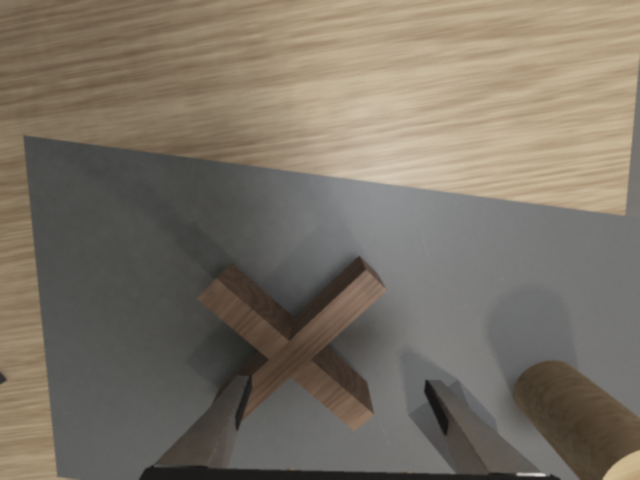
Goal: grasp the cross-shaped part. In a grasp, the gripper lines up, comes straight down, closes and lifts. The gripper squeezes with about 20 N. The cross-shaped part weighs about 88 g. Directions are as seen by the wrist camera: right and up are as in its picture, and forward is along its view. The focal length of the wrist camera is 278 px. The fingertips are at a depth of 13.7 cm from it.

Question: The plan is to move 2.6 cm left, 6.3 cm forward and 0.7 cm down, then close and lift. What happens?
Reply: It's held firmly, and lifts cleanly.

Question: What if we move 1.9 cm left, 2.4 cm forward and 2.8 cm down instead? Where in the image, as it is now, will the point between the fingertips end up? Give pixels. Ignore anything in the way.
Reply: (302, 409)

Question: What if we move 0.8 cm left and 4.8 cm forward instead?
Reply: (320, 346)

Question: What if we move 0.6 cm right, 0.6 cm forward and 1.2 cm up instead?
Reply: (348, 354)

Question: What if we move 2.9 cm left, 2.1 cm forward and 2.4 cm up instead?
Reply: (284, 322)

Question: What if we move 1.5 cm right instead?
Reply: (369, 383)

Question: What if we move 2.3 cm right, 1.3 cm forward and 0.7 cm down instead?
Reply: (379, 383)

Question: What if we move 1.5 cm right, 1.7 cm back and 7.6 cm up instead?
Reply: (376, 229)
